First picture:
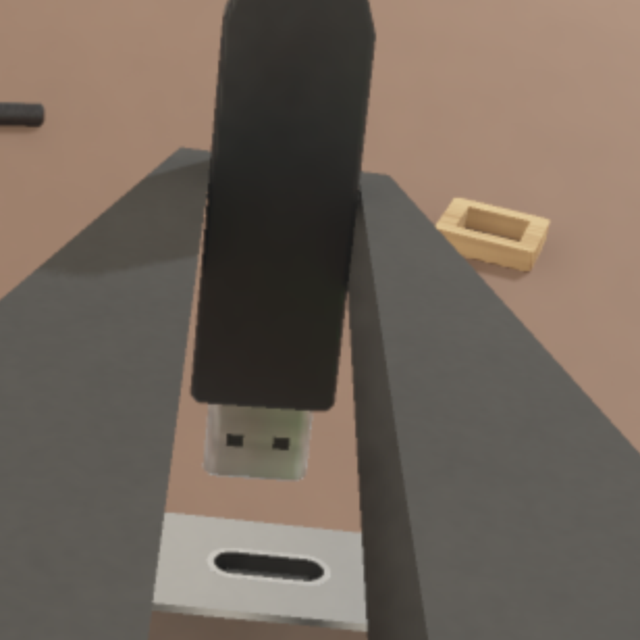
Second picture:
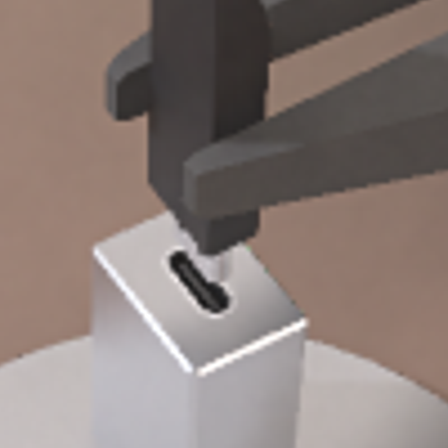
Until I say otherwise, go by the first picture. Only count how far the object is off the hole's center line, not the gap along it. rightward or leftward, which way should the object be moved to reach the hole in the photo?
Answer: rightward
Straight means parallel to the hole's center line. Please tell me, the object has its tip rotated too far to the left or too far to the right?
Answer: Too far to the right.
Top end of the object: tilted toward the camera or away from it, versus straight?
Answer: Away
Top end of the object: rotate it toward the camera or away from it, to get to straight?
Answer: Toward
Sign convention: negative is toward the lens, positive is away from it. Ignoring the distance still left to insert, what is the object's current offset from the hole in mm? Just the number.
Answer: 1.4
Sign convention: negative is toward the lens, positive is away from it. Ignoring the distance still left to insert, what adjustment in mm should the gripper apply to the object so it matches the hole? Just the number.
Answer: -1.4
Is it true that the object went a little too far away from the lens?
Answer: Yes
